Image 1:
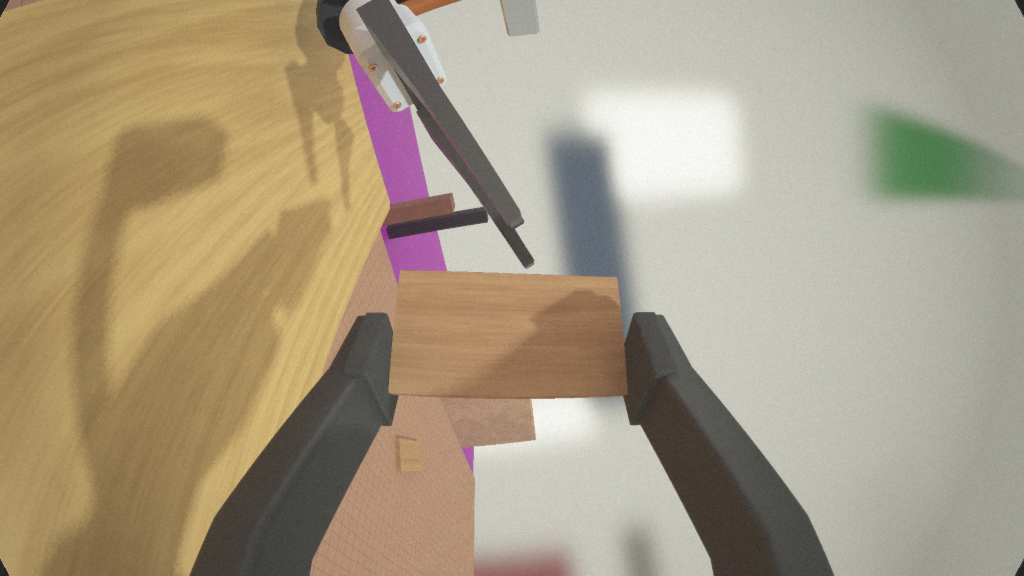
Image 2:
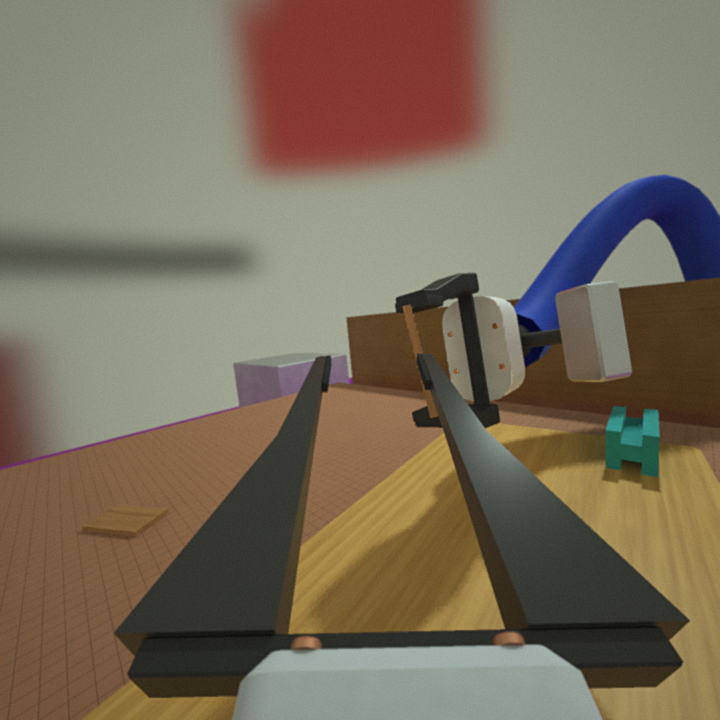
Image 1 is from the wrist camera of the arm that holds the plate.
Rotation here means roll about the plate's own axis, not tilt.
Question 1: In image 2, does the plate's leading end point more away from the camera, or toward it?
toward
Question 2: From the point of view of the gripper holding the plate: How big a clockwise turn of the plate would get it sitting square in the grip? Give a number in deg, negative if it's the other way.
-5
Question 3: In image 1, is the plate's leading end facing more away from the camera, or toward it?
away
